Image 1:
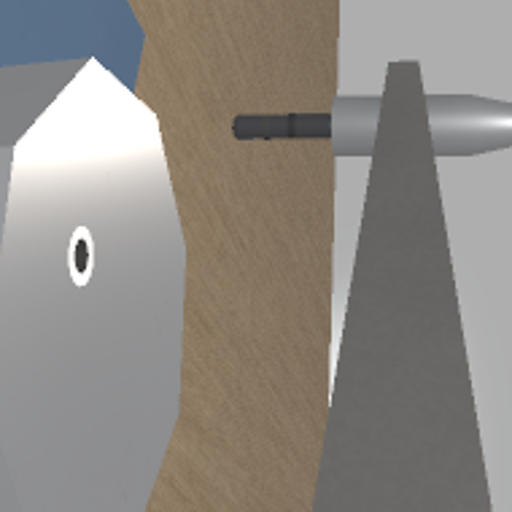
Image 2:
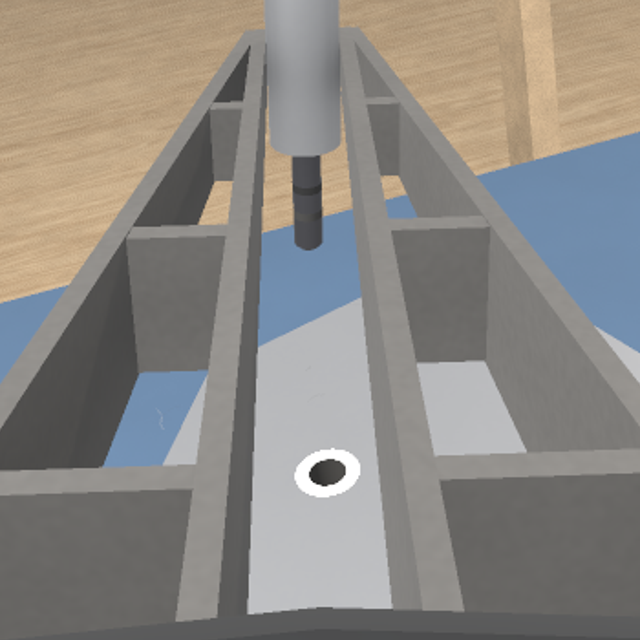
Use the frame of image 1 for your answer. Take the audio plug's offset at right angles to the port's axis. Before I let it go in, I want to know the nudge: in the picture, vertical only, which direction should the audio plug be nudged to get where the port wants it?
Down
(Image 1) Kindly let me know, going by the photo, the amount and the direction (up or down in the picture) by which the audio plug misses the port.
Up, 14.6 mm
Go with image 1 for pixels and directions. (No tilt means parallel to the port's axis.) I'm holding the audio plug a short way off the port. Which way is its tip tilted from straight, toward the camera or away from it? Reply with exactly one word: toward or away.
toward
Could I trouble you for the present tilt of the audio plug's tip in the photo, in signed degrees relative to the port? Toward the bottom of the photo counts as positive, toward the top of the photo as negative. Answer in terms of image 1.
-4.7°
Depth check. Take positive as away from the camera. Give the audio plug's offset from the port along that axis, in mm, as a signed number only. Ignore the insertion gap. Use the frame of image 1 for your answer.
+16.0
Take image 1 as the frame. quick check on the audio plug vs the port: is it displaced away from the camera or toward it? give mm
away from the camera, 16.0 mm
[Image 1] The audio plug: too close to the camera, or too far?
Too far
